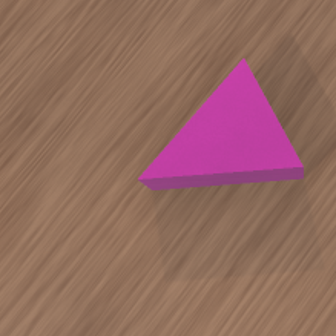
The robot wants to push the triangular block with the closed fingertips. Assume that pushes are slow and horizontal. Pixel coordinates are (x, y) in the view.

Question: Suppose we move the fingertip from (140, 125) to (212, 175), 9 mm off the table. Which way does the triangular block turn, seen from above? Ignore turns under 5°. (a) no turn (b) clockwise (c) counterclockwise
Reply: c
